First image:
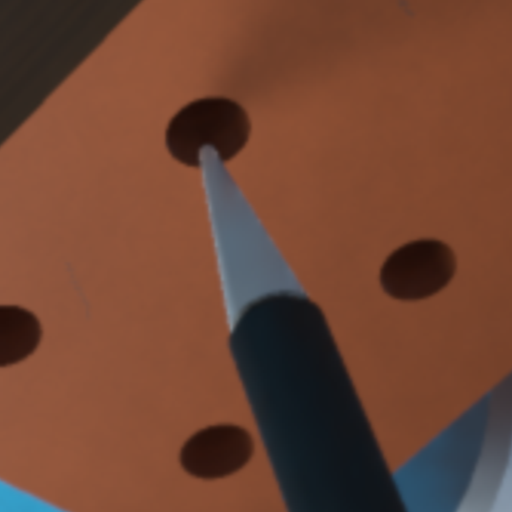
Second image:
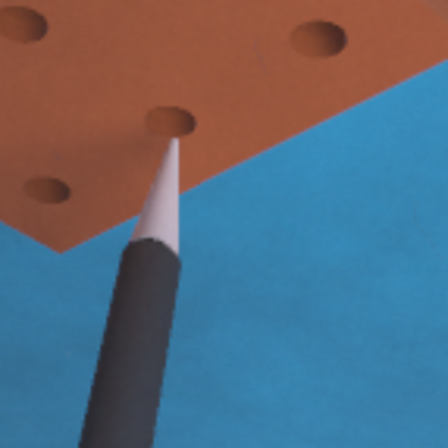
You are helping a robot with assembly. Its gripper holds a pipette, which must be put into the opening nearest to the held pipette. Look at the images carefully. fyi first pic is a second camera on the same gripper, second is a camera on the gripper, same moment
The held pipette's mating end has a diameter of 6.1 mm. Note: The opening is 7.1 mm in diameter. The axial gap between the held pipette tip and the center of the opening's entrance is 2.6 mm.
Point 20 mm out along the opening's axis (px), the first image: (270, 314)
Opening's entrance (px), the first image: (208, 132)
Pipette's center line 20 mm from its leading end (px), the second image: (146, 285)
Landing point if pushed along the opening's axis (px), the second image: (175, 124)
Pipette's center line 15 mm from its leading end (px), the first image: (266, 306)
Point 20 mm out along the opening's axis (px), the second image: (156, 277)
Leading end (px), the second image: (174, 141)
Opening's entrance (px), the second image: (170, 122)
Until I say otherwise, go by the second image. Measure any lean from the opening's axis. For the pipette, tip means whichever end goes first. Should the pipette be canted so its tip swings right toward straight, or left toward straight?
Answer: Left
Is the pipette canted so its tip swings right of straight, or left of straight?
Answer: Right
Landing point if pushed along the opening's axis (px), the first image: (199, 130)
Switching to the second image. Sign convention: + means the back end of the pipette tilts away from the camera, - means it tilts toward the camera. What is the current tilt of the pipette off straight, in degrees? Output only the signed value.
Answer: -9
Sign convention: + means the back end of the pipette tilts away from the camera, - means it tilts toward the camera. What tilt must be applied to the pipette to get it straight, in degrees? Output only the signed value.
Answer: +9
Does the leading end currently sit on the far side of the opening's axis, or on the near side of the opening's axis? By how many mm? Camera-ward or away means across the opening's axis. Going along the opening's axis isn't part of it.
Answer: Far side, 0.3 mm
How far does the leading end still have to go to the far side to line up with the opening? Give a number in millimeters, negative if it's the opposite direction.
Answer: -0.3
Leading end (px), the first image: (206, 150)
